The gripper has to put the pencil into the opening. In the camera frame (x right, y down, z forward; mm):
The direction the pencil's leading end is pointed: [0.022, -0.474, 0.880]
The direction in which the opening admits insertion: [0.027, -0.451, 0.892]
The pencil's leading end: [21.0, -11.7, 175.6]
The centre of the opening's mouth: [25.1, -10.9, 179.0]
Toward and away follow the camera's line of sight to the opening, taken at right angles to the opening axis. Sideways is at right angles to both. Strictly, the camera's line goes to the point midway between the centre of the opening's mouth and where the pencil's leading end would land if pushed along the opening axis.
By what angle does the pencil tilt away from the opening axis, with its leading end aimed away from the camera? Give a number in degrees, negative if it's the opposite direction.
-2

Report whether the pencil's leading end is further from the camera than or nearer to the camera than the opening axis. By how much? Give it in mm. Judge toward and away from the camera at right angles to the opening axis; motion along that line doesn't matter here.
Nearer, 3 mm

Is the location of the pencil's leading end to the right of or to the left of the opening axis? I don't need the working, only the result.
Left
